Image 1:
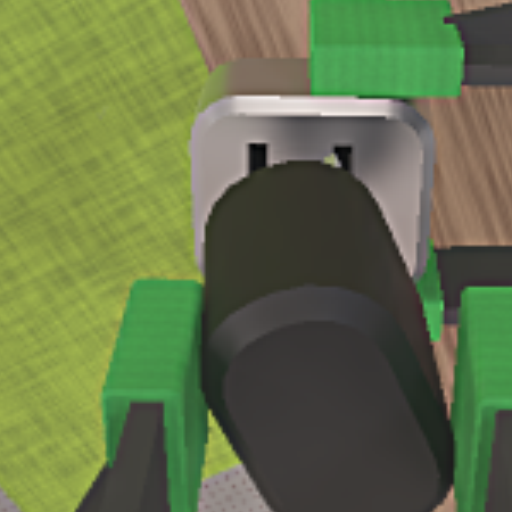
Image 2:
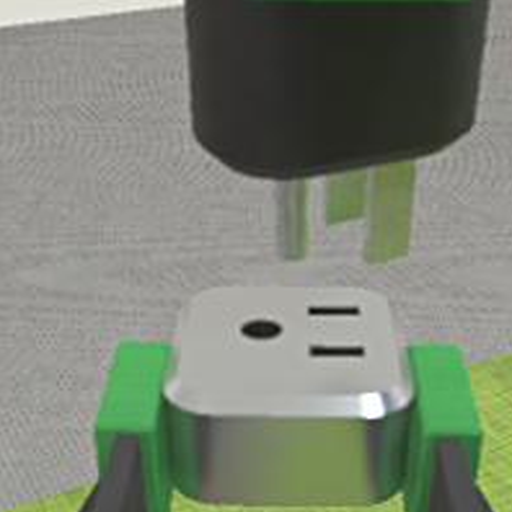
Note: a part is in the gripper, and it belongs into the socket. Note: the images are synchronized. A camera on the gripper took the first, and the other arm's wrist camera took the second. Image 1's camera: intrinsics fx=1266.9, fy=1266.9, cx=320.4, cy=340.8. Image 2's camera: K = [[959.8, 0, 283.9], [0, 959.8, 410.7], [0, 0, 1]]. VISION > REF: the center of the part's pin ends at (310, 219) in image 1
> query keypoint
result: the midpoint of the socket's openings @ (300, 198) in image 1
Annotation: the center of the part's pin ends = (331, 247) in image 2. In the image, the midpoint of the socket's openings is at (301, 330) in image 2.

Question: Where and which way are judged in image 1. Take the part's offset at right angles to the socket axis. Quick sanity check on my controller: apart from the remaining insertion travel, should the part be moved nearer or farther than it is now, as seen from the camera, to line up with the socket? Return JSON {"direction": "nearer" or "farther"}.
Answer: {"direction": "farther"}

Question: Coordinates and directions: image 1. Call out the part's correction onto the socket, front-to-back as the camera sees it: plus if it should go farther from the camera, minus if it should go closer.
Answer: +4 mm

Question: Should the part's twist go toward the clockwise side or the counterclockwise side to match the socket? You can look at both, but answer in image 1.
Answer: clockwise

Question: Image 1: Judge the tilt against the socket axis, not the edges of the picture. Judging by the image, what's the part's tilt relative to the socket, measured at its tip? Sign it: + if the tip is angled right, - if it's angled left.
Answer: -4.6°

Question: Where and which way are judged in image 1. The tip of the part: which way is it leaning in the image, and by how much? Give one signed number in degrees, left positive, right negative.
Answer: 4.6°

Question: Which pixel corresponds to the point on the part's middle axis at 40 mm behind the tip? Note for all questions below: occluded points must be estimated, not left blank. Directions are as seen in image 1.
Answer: (328, 385)

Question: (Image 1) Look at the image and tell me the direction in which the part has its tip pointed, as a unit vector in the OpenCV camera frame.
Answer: [-0.06, -0.56, 0.83]

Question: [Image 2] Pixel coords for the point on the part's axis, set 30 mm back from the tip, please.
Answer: (338, 23)

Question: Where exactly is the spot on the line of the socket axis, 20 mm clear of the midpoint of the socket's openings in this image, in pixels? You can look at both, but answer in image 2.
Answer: (303, 201)

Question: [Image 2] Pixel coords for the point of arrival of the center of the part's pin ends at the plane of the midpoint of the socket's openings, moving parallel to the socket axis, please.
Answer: (327, 336)

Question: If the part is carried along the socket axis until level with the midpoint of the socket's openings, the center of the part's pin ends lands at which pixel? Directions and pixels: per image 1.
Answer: (313, 175)

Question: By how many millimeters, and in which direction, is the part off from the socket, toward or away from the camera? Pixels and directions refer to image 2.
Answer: 2 mm toward the camera

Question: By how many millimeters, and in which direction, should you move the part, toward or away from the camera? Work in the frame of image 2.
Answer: 2 mm away from the camera
